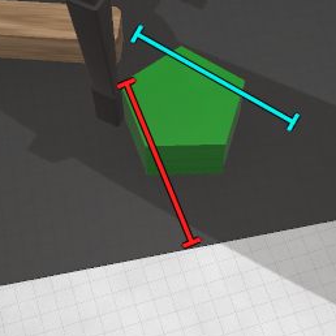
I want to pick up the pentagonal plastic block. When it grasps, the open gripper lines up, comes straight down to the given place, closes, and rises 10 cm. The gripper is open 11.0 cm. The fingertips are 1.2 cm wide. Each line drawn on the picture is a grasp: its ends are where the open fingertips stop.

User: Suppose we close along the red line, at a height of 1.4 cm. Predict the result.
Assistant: It's held firmly, and lifts cleanly.
